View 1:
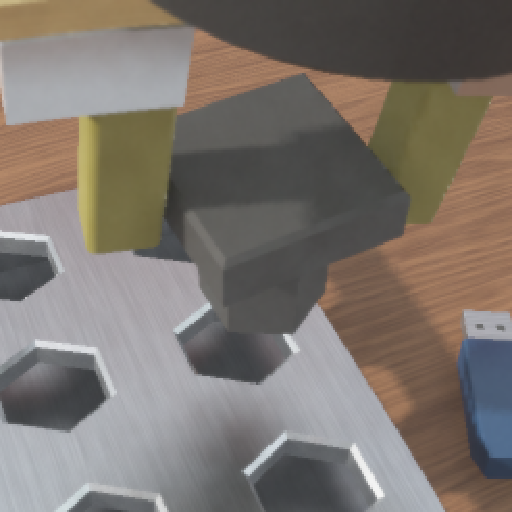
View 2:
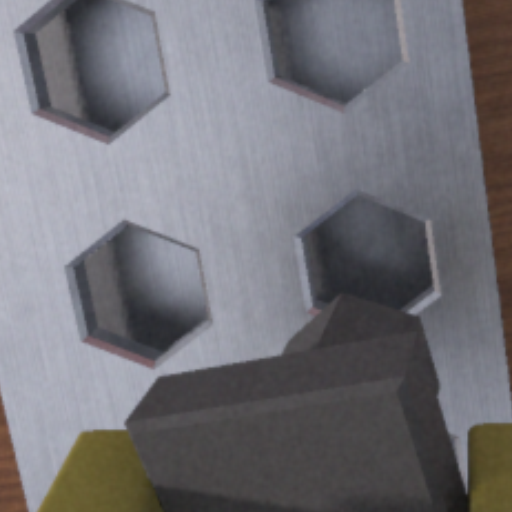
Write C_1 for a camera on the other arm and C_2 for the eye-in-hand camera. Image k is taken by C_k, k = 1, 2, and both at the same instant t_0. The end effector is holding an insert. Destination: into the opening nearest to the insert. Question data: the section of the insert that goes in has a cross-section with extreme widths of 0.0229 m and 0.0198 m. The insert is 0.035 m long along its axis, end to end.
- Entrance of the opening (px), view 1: (235,340)
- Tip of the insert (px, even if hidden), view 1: (261,291)
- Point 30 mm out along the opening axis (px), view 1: (247,223)
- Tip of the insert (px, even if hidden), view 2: (365,359)
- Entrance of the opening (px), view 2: (367,266)
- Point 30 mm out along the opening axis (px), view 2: (349,324)
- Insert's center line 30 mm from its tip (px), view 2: (314,497)
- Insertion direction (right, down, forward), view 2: [0.00, -0.19, 0.98]
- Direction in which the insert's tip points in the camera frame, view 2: [0.12, -0.37, 0.92]
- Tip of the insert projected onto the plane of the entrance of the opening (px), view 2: (375,315)
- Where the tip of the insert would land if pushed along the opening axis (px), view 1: (252,368)
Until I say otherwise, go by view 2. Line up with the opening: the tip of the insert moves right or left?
Left
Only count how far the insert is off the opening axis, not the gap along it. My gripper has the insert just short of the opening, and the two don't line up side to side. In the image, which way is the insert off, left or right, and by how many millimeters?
Right, 3.5 mm
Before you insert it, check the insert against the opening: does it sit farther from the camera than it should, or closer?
Farther
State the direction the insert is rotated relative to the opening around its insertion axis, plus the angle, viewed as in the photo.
counterclockwise, 7°
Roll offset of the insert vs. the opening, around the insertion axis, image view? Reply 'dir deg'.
ccw 7
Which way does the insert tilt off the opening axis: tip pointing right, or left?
Right
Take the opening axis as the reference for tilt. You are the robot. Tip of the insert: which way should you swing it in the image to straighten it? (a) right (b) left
b
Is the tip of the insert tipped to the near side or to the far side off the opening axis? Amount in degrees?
Near side, 12 degrees
